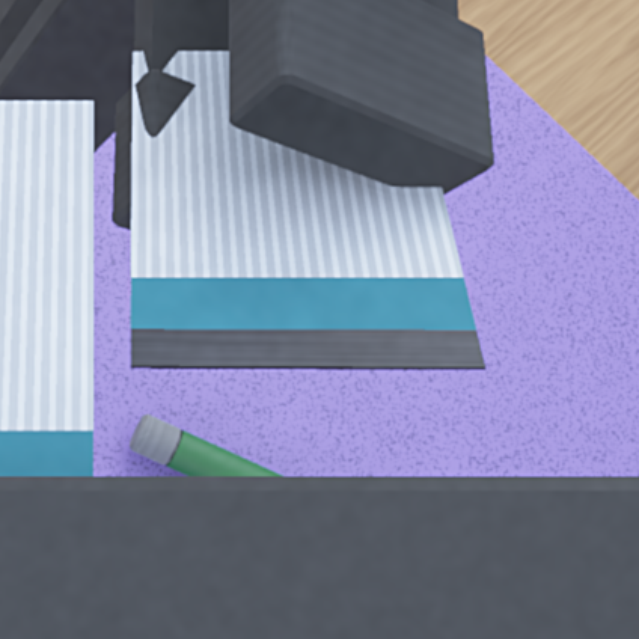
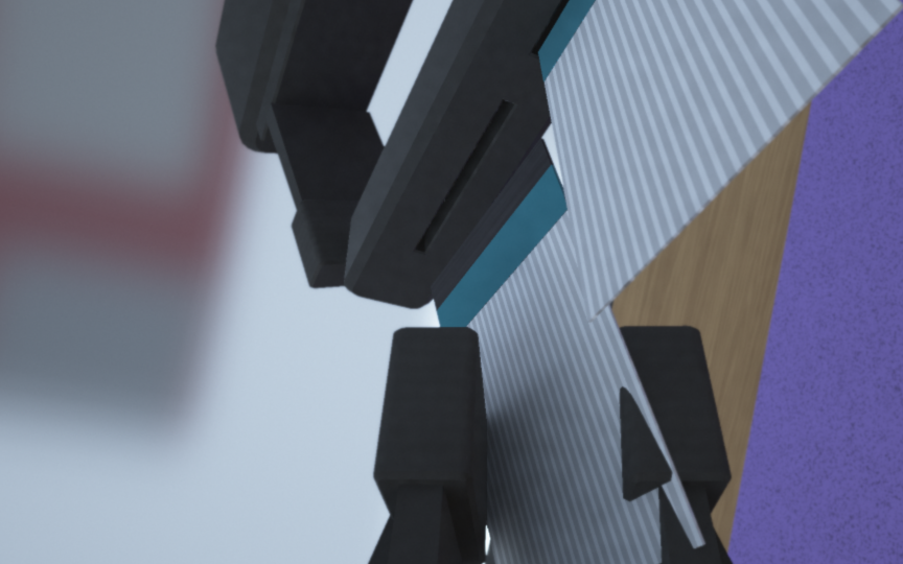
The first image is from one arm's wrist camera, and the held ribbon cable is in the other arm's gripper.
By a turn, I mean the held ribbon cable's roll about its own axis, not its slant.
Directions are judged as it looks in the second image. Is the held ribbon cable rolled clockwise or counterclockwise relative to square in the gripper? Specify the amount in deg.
32 degrees clockwise
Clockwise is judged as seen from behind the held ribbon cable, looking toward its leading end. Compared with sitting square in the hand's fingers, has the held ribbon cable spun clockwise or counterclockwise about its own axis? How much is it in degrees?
32 degrees clockwise
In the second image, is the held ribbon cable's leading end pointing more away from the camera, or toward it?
away
